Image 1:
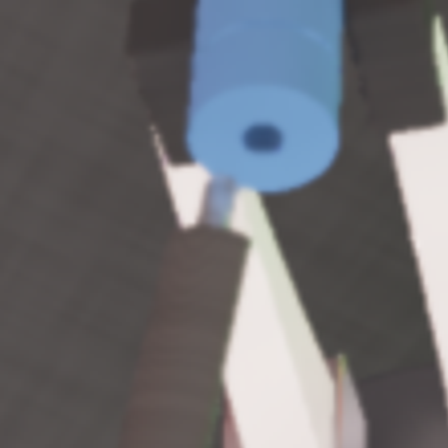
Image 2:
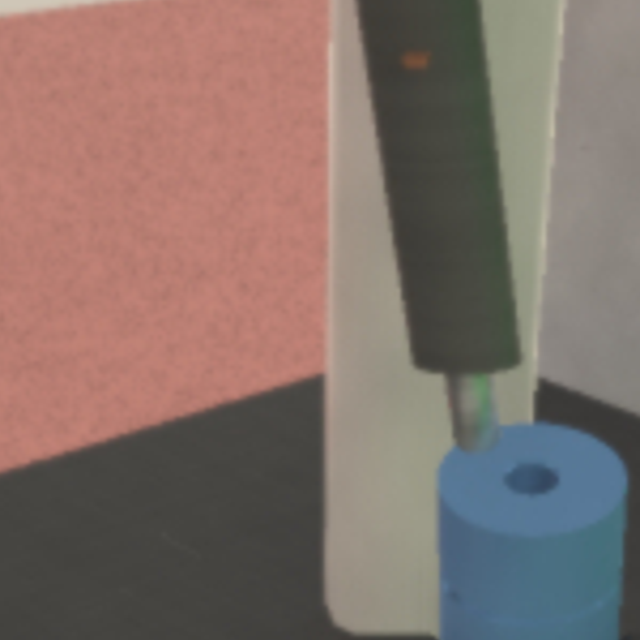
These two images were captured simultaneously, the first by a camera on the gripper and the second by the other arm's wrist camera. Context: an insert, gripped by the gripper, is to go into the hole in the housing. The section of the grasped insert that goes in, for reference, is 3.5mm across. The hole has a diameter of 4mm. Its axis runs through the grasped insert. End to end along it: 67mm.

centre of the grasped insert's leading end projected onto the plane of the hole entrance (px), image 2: [478, 486]
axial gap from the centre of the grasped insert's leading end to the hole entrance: 4.0 mm

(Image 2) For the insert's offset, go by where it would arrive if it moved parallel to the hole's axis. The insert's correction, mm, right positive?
4.0 mm

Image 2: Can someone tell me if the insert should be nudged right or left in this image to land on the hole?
It should be nudged right.
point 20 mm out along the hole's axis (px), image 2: [535, 238]
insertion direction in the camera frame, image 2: [0.00, 0.74, 0.68]
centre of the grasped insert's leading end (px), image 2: [477, 442]
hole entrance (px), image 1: [262, 140]

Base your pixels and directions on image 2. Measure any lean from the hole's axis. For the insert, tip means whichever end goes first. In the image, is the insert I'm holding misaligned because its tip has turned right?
Yes

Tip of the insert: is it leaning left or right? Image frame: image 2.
Right.

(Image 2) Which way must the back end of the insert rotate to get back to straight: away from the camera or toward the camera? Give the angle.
Toward the camera, 1.9°

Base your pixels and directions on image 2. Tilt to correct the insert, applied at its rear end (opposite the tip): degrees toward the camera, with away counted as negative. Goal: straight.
1.9°
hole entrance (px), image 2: [531, 477]
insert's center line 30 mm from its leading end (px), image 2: [423, 43]
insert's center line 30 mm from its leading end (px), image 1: [165, 436]
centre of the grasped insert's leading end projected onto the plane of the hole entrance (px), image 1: [224, 154]

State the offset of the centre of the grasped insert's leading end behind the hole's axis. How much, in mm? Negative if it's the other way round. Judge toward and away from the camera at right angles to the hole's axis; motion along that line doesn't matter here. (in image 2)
-1.1

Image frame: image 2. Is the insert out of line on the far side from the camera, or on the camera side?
On the camera side, 1.1 mm.
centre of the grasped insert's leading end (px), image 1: [222, 185]
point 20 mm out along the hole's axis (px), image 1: [253, 303]
